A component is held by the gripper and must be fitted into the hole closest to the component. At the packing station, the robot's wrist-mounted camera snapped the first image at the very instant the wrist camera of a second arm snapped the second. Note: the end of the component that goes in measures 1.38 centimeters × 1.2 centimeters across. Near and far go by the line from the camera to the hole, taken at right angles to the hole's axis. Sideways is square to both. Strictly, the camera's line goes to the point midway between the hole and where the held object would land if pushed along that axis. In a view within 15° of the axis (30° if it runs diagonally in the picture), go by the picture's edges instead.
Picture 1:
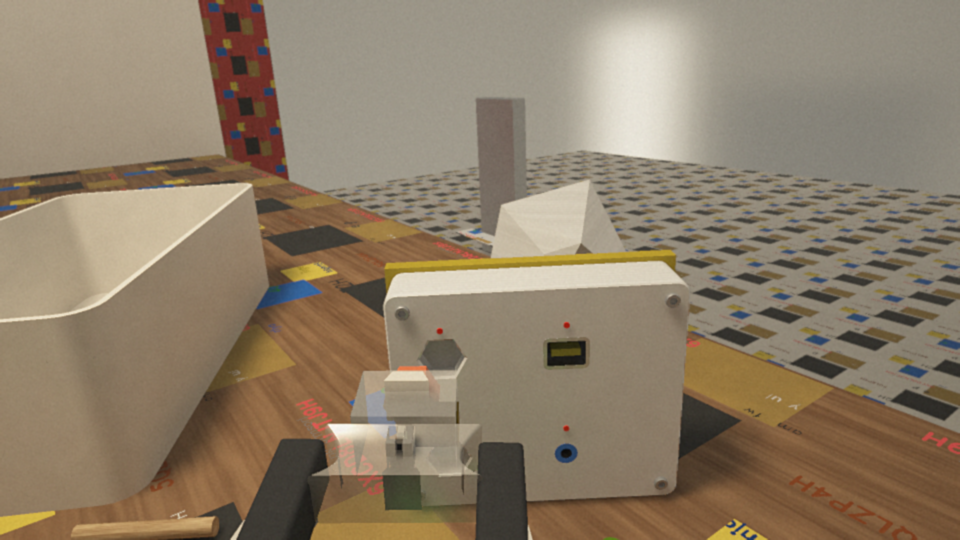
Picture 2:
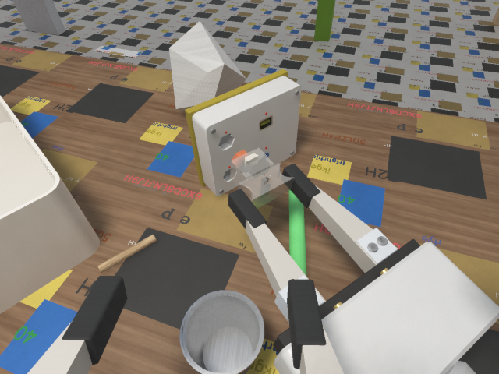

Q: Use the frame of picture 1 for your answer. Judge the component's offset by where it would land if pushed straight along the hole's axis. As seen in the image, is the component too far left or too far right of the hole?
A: Too far left
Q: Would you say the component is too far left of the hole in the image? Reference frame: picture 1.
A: Yes
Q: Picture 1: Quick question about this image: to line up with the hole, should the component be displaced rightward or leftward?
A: It should be displaced rightward.
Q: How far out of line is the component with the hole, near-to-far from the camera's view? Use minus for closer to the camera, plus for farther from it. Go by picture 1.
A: -5.0 mm
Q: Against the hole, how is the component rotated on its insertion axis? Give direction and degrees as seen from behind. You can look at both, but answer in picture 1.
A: Clockwise 3°
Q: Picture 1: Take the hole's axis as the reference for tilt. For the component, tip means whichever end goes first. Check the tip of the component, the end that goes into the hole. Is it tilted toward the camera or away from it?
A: Toward the camera
